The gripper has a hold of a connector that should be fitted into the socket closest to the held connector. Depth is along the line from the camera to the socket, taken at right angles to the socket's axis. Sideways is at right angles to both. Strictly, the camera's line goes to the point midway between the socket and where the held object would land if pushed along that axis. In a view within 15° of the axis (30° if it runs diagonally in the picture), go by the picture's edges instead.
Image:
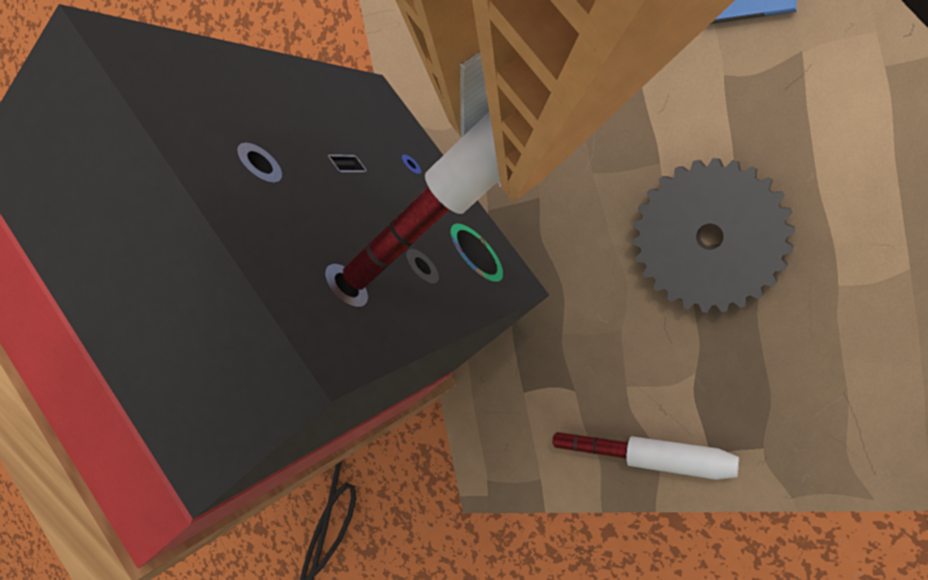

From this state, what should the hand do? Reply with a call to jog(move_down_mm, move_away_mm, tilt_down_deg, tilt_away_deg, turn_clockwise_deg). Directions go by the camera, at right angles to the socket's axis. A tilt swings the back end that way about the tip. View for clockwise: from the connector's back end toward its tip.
jog(0.0, 0.0, 0, 0, 0)
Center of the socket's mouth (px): [346, 285]
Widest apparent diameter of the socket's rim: 31 px
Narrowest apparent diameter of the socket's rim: 16 px
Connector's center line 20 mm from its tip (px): [412, 223]
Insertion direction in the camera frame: [-0.69, 0.59, 0.43]
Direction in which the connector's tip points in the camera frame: [-0.69, 0.58, 0.42]
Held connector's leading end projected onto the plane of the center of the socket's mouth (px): [346, 284]
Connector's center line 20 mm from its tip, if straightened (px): [411, 223]
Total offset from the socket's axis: 0.1 mm
